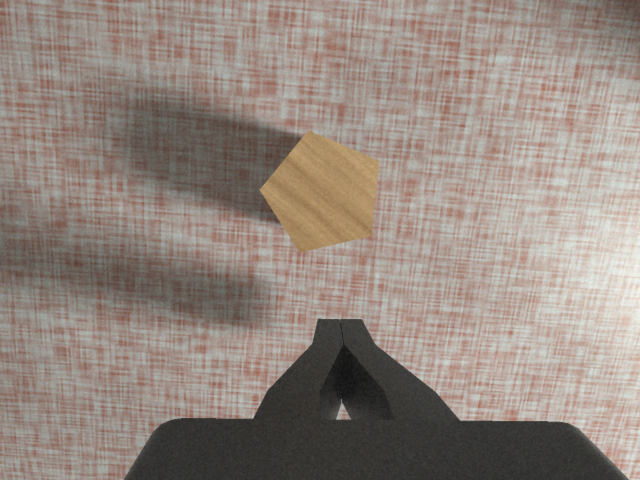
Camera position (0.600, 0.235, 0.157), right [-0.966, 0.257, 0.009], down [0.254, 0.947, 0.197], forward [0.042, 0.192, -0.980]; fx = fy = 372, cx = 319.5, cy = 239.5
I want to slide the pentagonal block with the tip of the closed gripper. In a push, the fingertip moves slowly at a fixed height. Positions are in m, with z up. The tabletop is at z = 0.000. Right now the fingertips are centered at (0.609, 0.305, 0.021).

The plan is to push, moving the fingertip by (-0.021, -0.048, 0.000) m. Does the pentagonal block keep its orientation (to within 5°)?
No
